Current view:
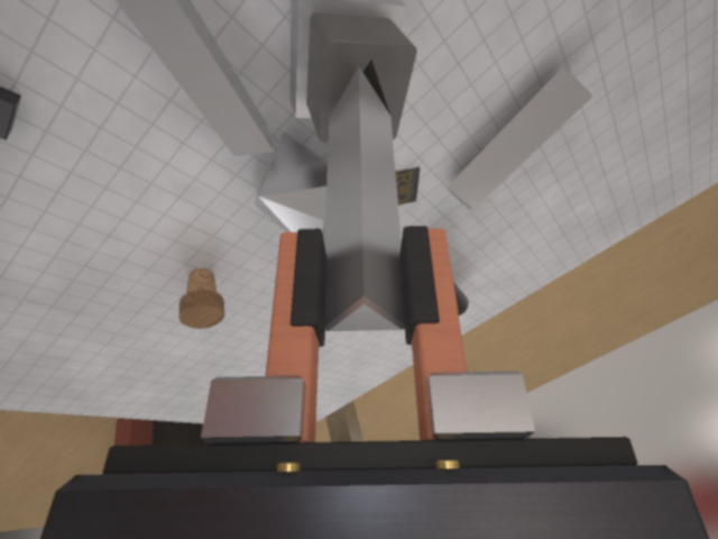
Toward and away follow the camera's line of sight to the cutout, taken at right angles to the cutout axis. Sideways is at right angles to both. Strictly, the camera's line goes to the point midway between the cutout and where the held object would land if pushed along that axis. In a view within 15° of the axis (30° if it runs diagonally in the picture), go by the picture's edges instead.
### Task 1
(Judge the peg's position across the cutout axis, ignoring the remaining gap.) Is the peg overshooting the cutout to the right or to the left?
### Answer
left
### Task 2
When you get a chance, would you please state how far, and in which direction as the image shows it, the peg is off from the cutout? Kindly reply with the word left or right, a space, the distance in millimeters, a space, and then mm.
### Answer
left 2.7 mm
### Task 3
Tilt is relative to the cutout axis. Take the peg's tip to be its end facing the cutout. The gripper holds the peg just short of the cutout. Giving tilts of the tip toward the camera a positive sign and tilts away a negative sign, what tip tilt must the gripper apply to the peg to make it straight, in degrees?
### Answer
-2°
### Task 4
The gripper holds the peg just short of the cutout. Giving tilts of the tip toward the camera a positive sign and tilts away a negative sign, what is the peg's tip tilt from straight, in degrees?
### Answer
+2°
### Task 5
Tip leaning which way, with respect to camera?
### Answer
Toward the camera.
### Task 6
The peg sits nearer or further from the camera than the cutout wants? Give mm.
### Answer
Nearer, 4.5 mm.
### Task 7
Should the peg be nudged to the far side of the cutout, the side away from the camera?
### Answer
Yes
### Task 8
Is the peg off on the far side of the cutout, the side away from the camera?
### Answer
No
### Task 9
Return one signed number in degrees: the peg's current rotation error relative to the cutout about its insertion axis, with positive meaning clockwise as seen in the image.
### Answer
-11
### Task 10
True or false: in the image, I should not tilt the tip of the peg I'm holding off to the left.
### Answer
False
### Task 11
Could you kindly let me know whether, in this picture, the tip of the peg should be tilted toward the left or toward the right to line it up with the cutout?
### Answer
The tip should be tilted toward the left.
